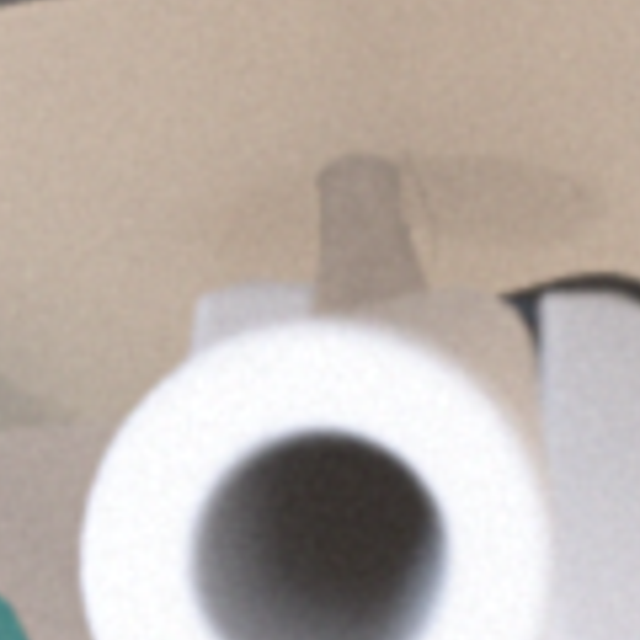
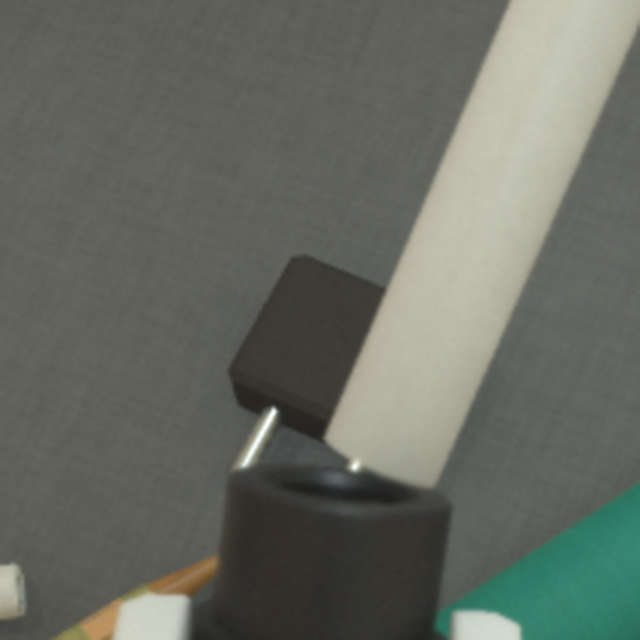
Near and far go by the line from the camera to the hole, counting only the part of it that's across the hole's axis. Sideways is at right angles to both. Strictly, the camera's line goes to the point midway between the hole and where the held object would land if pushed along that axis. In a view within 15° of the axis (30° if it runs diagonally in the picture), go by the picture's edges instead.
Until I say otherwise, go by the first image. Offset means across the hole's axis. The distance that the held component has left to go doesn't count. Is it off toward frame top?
Yes

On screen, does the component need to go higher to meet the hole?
No

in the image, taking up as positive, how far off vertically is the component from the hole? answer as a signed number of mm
+6.7 mm

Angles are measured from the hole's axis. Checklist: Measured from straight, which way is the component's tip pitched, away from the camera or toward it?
The tip is pitched 15° away from the camera.
